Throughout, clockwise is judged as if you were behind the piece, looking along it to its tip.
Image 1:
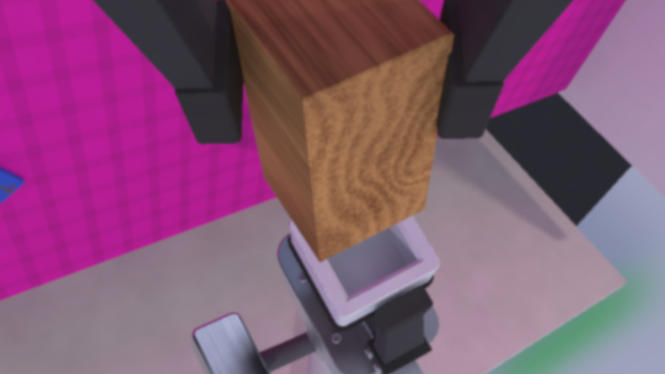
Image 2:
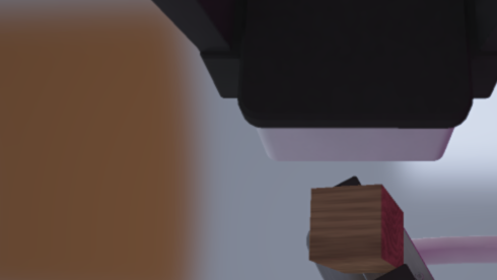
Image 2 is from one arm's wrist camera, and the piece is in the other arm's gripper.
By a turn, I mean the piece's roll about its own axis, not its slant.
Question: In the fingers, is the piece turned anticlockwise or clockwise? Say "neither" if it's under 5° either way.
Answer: Anticlockwise
